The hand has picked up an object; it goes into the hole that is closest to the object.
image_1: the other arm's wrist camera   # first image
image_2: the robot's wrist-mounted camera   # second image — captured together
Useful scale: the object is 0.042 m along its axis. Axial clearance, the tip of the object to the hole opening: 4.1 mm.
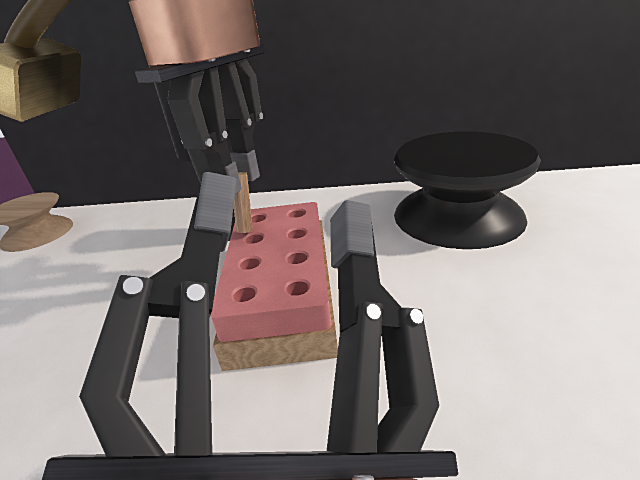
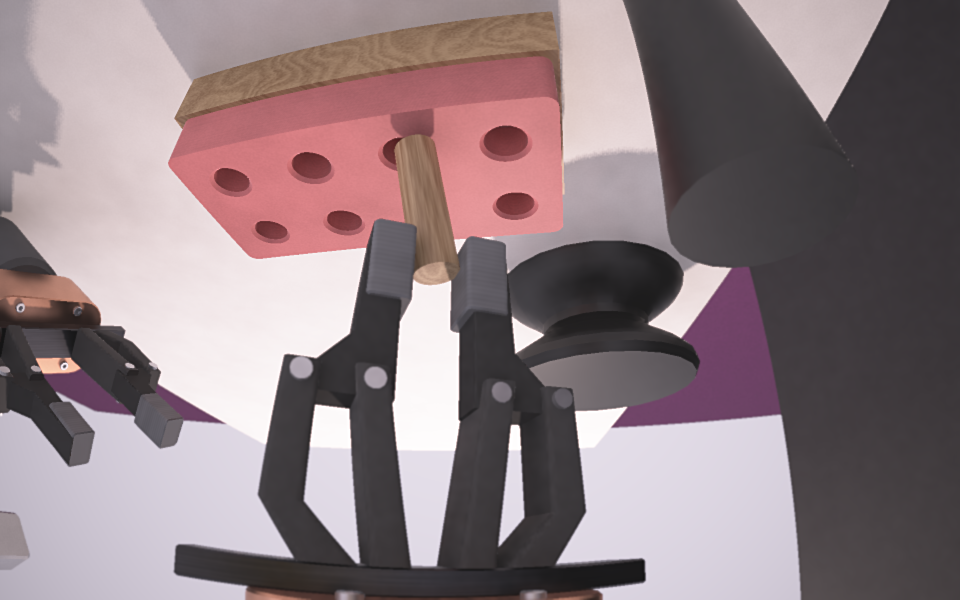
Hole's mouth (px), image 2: (403, 155)

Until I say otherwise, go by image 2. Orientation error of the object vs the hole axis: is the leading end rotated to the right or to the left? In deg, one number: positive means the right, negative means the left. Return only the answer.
-11

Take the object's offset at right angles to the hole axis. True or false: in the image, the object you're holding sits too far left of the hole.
False

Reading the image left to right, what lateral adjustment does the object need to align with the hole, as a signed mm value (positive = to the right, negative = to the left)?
-3 mm
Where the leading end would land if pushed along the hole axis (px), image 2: (416, 138)
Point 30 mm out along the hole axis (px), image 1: (245, 200)
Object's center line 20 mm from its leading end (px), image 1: (241, 203)
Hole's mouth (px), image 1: (253, 237)
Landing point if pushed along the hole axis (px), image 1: (245, 234)
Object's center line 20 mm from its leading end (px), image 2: (424, 203)
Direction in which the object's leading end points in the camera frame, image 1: [0.04, 0.93, 0.36]
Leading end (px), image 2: (415, 148)

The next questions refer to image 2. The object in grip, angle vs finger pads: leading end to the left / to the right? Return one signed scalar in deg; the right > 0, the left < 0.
-11
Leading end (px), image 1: (244, 230)

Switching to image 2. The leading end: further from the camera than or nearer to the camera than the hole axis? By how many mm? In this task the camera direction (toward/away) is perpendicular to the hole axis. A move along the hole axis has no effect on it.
8 mm nearer

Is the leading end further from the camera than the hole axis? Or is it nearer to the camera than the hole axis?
Nearer
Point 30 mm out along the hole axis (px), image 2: (394, 236)
